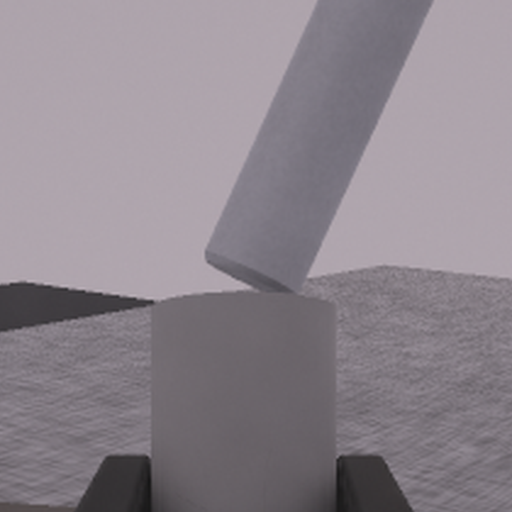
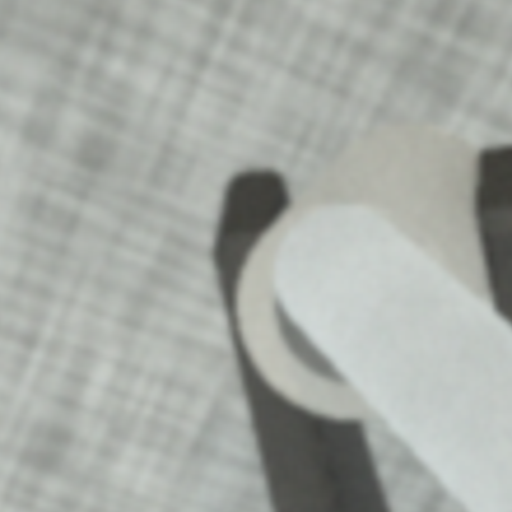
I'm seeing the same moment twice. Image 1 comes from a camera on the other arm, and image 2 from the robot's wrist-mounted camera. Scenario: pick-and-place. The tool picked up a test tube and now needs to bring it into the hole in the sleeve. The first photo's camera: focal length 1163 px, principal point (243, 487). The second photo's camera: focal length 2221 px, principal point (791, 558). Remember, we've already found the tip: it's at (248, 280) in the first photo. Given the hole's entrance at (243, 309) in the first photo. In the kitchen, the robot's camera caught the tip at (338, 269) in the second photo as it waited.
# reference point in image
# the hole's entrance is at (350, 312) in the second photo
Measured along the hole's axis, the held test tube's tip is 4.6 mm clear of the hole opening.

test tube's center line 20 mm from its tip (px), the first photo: (313, 137)
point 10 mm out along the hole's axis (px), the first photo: (243, 229)
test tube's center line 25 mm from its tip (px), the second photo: (414, 342)
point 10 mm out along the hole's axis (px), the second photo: (333, 338)
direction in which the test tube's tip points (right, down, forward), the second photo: [-0.44, -0.37, 0.82]
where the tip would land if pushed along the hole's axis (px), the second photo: (346, 258)
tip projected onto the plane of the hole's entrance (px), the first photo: (248, 316)
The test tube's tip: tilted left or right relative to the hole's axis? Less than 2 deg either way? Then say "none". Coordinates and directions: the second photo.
left
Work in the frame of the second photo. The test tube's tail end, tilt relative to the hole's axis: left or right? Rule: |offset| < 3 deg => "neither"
right
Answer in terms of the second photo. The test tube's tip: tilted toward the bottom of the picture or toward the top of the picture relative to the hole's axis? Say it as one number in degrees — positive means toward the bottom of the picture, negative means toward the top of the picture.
-3
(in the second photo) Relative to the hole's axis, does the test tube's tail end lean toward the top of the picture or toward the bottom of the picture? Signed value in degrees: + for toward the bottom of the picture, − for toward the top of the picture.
+3
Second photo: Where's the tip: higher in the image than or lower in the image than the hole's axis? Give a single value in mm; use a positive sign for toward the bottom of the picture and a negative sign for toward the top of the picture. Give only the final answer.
-5.7
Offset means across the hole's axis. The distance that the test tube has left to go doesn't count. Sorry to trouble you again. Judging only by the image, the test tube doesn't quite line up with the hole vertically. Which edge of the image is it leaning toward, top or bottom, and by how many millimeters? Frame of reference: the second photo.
Top, 5.7 mm
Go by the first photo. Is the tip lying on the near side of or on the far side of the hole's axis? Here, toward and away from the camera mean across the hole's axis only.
far side
